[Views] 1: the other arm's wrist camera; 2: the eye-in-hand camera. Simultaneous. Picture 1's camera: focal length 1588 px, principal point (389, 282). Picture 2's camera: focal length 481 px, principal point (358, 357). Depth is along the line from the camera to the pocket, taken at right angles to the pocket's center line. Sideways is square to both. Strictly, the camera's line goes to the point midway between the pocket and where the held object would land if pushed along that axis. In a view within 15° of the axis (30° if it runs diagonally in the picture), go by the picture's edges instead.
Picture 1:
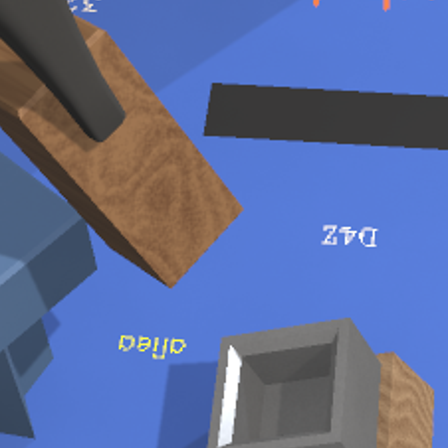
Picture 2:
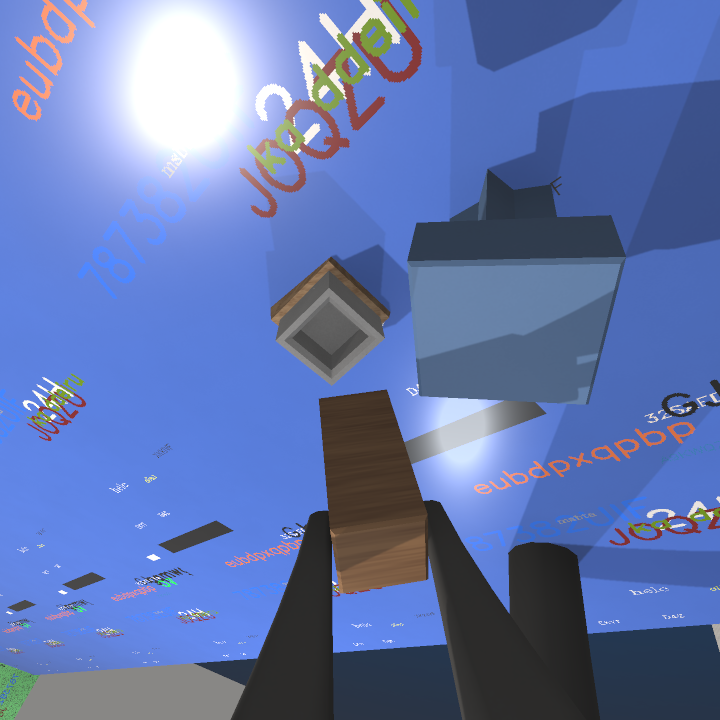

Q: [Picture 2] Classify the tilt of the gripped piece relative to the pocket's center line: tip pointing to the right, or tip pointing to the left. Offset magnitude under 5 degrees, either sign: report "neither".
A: neither
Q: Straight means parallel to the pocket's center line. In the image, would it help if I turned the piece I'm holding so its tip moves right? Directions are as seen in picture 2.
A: Yes
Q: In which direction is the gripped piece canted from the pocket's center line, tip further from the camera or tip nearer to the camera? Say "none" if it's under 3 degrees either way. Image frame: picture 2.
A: none
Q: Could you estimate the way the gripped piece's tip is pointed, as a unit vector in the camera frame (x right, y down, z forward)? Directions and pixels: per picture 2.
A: [-0.12, -0.47, 0.88]
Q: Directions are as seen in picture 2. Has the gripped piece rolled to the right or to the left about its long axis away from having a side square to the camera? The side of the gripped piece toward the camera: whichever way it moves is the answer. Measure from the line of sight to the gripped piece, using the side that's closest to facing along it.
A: right
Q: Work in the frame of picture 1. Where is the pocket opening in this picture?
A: (278, 387)
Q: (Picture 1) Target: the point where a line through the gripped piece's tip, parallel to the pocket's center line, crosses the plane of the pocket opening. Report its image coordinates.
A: (273, 353)
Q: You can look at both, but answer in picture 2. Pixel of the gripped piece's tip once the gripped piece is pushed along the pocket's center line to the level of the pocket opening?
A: (349, 349)
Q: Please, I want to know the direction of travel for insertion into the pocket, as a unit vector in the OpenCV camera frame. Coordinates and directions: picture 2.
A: [-0.05, -0.48, 0.87]
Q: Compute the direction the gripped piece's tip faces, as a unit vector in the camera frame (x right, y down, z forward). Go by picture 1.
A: [0.39, 0.56, 0.73]
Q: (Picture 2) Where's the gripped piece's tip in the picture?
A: (355, 420)
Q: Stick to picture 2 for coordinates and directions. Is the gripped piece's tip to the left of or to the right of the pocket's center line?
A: right
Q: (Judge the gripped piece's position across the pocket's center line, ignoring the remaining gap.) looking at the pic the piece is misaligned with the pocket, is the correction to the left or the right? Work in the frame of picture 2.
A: to the left
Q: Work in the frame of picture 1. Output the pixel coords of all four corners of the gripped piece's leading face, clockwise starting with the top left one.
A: (182, 179), (240, 213), (173, 286), (117, 249)
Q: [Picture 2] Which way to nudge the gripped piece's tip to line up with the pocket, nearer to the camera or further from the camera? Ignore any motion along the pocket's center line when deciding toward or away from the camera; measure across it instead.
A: nearer
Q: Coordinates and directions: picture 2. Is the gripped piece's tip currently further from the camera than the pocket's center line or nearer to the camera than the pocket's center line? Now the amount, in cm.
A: further, 0.5 cm
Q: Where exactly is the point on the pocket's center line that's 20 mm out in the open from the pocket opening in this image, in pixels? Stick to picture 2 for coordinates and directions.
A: (330, 365)
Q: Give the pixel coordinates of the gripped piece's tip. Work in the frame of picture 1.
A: (178, 231)
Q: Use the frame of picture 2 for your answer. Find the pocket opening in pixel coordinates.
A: (330, 339)
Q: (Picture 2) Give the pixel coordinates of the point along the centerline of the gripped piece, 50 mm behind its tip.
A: (382, 555)
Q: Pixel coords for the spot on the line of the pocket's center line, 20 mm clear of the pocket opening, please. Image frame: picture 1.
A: (239, 338)
